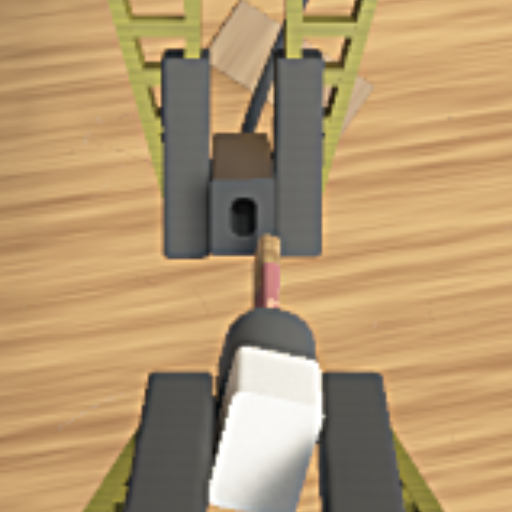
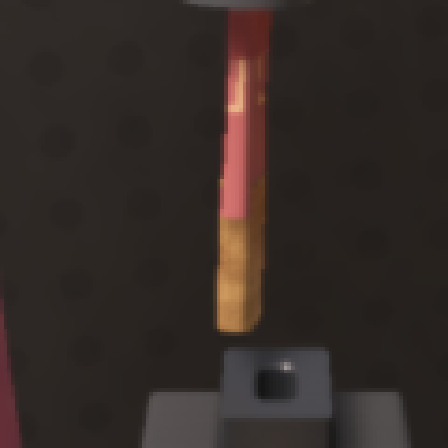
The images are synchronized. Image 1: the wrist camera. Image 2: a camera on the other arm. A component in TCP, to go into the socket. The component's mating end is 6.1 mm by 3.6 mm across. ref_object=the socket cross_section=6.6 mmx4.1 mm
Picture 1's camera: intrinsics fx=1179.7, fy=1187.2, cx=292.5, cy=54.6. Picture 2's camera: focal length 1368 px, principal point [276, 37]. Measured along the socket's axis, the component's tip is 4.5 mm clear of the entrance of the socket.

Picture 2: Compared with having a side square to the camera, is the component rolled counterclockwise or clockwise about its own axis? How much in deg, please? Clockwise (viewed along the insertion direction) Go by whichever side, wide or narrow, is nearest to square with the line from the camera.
Can't tell exactly from this view: probably between 24.0° clockwise and 4.0° counterclockwise. I'd look again from closer, or from another side.

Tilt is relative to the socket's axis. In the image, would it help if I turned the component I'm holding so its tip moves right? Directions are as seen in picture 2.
Yes

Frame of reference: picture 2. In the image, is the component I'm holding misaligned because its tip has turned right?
No

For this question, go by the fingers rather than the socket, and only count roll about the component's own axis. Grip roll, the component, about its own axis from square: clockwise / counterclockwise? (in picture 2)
clockwise

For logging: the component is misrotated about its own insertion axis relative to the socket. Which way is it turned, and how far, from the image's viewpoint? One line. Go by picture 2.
clockwise 12.9 degrees

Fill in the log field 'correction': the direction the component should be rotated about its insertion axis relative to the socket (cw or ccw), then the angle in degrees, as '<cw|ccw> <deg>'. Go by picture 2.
ccw 12.9

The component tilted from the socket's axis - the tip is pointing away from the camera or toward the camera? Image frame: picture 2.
toward

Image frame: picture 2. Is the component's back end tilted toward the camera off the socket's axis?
no

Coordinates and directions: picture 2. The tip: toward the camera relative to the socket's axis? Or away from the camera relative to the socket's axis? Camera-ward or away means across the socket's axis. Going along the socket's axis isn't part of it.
away

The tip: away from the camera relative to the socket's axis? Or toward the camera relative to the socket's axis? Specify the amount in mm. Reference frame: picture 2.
away, 4 mm

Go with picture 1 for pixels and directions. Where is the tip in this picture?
[266, 251]

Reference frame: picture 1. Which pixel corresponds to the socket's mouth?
[243, 218]

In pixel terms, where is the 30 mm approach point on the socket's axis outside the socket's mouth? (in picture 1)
[246, 286]

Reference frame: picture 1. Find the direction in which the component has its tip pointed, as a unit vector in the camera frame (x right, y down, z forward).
[-0.02, -0.27, 0.96]

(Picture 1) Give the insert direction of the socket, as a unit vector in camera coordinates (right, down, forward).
[-0.06, -0.18, 0.98]

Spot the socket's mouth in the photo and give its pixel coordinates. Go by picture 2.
[276, 382]

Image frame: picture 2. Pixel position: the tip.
[239, 321]

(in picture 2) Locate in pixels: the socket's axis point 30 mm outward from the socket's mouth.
[276, 98]

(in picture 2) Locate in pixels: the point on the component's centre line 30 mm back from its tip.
[249, 33]

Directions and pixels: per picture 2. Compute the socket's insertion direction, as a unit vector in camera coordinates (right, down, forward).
[0.00, 0.96, 0.28]

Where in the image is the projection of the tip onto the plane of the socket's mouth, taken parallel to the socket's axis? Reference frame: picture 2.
[239, 361]

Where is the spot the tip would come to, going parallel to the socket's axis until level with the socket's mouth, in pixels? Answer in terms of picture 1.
[265, 242]

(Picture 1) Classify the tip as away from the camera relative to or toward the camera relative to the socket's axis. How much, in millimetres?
away, 5 mm

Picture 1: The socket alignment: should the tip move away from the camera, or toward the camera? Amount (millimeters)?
toward, 5 mm
